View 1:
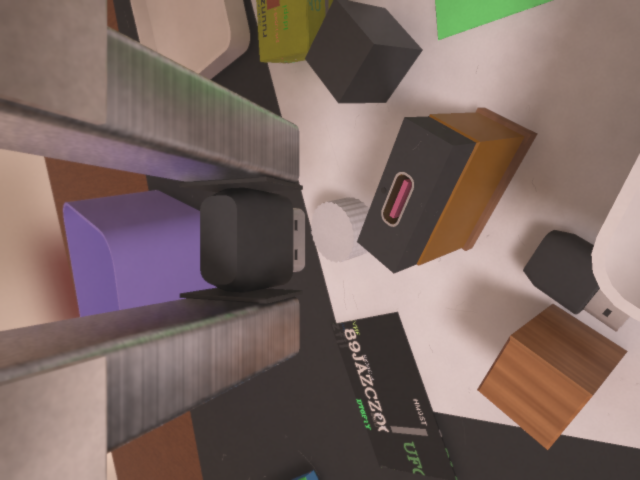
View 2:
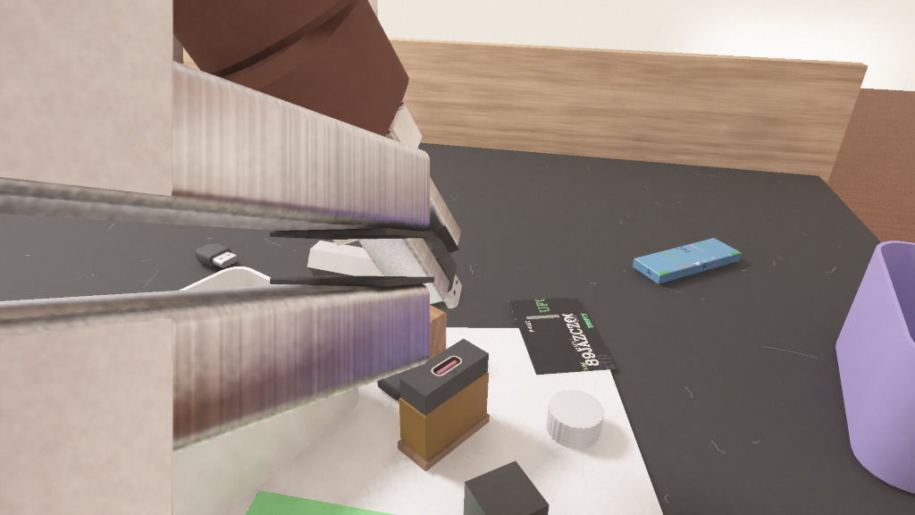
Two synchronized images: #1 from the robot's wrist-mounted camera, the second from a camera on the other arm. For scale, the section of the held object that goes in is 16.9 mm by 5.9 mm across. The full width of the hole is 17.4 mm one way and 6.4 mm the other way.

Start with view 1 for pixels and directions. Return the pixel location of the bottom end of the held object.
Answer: [295, 239]

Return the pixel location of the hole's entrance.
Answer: [397, 199]

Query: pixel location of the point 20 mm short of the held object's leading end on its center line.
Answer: [255, 239]

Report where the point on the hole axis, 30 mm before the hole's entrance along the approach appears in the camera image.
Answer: [329, 215]

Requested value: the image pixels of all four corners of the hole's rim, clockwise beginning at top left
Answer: [399, 171], [414, 181], [394, 227], [381, 216]

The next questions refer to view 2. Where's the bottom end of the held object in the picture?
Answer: [455, 296]

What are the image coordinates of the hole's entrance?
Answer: [446, 365]

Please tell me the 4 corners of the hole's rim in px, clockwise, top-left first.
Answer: [430, 370], [453, 355], [462, 361], [439, 376]

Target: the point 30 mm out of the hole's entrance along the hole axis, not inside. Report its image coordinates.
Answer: [447, 318]

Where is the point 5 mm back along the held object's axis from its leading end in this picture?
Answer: [450, 289]

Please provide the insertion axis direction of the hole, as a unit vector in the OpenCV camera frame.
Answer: [-0.02, 0.87, 0.49]

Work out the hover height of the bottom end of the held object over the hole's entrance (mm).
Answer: 40.7

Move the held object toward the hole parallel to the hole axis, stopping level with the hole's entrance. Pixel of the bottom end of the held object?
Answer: [453, 360]

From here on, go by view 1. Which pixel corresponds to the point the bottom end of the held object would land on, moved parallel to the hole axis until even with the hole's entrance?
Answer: [391, 214]

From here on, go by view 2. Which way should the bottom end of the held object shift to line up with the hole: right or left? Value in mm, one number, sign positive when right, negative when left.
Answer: -3.6

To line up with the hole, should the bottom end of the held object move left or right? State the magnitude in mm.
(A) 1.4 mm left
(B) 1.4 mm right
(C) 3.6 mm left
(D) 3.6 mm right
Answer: C

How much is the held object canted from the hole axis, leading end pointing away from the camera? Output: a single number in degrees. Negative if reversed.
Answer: 8

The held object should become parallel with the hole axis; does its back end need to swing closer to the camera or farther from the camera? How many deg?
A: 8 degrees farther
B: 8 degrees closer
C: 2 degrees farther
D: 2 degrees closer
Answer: A

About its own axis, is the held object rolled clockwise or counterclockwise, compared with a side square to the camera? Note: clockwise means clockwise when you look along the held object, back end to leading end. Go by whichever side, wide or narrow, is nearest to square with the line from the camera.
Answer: Clockwise

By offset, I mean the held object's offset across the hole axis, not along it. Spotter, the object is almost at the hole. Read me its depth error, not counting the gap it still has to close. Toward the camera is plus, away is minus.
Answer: -4.1 mm

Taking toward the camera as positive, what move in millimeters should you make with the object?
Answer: 4.1 mm

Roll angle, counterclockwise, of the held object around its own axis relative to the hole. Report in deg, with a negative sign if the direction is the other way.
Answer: 33

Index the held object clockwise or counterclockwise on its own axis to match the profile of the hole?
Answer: Clockwise

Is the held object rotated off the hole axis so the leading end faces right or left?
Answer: Right

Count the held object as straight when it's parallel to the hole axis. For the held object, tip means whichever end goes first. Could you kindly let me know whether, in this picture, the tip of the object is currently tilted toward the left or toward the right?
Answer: The tip is tilted toward the right.

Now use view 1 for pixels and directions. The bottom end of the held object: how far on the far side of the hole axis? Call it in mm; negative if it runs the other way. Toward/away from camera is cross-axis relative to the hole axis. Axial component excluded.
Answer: 3.6

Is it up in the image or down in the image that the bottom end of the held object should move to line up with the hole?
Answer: Up
